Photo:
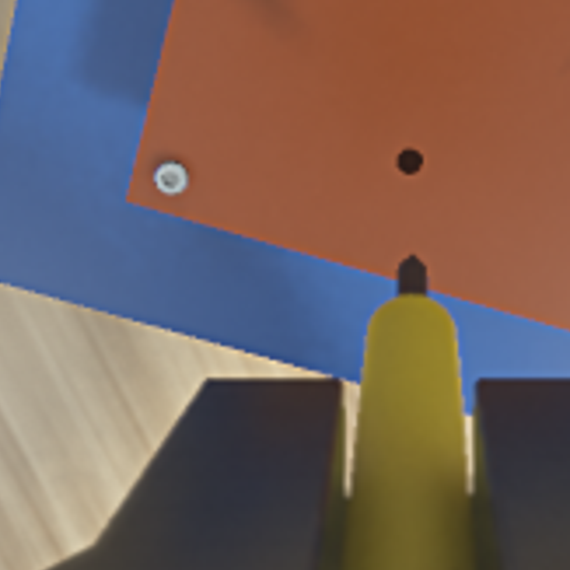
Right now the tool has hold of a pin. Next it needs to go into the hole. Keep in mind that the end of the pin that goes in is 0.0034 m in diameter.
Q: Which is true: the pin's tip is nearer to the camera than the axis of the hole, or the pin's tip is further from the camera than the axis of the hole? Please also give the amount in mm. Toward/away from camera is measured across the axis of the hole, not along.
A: Further, 5.6 mm
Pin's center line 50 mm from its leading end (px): (409, 520)
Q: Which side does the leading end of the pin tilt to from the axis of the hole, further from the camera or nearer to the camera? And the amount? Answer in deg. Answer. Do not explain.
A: 0 degrees
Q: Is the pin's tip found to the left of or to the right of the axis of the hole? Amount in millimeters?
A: Right, 0.4 mm
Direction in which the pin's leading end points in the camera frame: [0.01, -0.28, 0.96]
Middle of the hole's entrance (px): (409, 161)
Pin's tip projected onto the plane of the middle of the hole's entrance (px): (412, 200)
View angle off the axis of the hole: 15 degrees
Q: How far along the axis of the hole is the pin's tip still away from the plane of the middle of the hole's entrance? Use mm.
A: Unclear from nearly end-on: roughly 10 to 24 mm. A look from the side would help.
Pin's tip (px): (412, 255)
